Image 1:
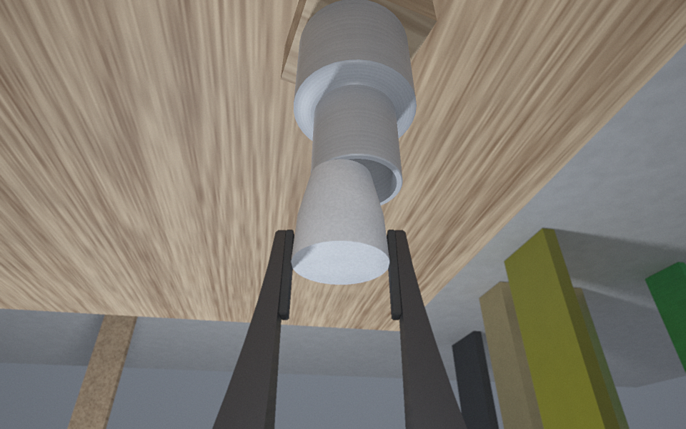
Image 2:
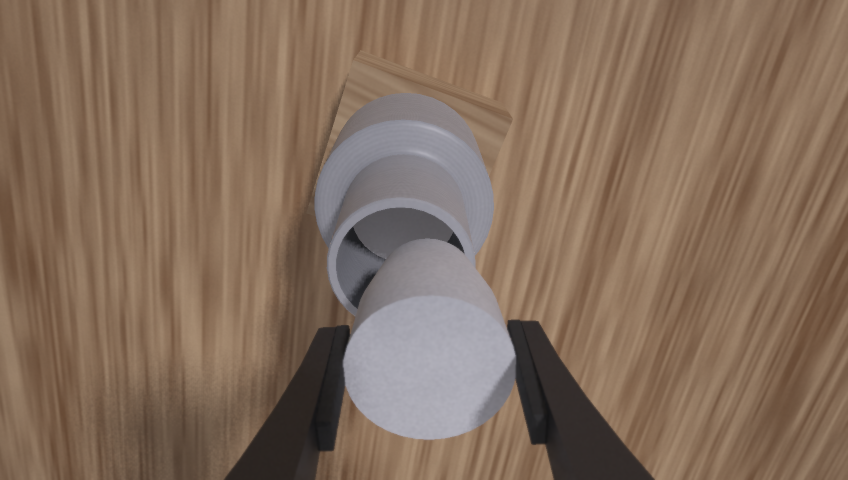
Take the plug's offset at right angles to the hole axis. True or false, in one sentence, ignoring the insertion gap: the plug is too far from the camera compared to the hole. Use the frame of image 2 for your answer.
True, it is too far from the camera.
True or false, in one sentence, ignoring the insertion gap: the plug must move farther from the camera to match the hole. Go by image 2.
False, it must not move farther from the camera.
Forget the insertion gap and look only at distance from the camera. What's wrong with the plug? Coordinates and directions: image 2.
Too far from the camera.
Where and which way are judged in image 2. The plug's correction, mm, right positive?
-5.6 mm
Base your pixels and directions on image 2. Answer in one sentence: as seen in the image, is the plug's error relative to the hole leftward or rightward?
Its error is rightward.
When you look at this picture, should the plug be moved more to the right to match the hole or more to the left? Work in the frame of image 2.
left
